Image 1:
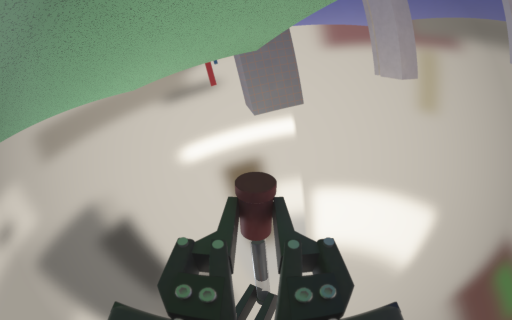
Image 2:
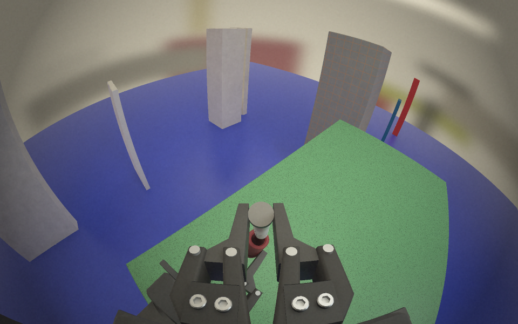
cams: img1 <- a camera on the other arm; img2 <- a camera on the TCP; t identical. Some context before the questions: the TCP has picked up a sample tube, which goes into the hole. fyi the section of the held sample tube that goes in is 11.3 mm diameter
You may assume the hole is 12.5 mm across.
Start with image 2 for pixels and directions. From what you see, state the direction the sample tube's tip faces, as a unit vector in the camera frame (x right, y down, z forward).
[0.01, 0.50, 0.87]
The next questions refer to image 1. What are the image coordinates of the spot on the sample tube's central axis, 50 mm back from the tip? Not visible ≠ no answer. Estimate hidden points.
[263, 288]
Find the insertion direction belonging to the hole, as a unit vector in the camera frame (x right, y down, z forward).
[0.00, -0.92, -0.40]
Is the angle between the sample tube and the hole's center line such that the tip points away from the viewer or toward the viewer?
Away
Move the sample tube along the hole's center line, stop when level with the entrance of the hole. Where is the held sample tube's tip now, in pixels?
[257, 228]
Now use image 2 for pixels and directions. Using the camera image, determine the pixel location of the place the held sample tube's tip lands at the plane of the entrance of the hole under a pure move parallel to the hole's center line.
[258, 236]
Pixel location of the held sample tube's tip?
[261, 232]
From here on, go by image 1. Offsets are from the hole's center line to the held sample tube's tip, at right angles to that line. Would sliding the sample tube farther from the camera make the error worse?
Yes
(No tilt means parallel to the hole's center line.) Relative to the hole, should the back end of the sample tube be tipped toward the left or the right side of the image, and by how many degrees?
Toward the left side, 5 degrees
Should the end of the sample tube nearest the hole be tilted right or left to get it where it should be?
right
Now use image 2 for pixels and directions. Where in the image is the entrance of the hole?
[258, 238]
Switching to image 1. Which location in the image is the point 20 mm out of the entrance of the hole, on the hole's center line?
[256, 249]
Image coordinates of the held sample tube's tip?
[257, 240]
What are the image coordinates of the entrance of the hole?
[255, 230]
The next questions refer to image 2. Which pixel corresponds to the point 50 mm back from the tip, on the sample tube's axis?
[261, 220]
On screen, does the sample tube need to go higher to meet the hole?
No
